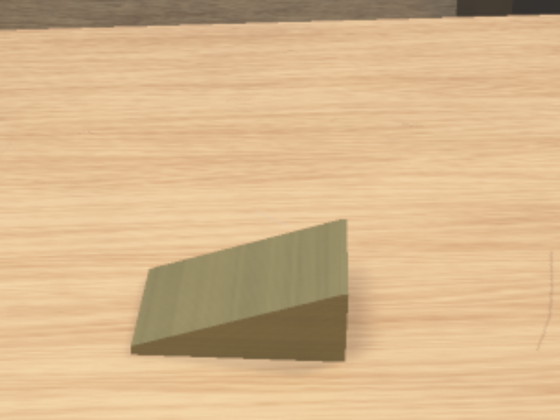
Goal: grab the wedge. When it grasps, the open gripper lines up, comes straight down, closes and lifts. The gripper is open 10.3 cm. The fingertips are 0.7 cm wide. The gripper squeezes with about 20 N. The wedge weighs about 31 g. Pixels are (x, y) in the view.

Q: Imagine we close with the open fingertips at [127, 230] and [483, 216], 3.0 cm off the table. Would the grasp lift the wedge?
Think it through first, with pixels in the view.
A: Way in: clear.
Between the pads: nothing. They close 0.7 cm short of it.
Answer: No
